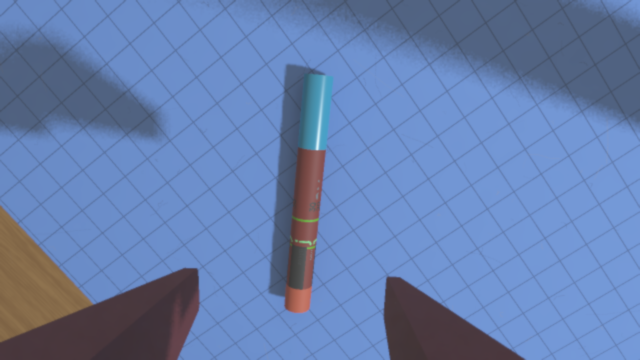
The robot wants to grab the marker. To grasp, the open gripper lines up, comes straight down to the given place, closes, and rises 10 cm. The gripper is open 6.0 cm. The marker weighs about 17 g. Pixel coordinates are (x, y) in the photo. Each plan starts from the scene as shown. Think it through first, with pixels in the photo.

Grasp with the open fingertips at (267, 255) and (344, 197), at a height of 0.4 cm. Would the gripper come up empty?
Way in: clear.
The fingers overlap it by 1.2 cm from their tips.
Width at the pads: 3.7 cm
Once gripped, the pads press on it head-on.
Weight: about 17 g
Center of mass: (307, 197), 1.9 cm horizontally from the middle of where it's gripped
The pads can hold that.
Answer: No

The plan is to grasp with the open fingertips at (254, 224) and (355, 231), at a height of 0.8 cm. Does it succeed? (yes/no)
Way in: clear.
The fingers overlap it by 0.8 cm from their tips.
Width at the pads: 1.5 cm
Once gripped, the pads press on it head-on.
Weight: about 17 g
Center of mass: (307, 197), 1.9 cm horizontally from the middle of where it's gripped
The pads can hold that.
Answer: yes
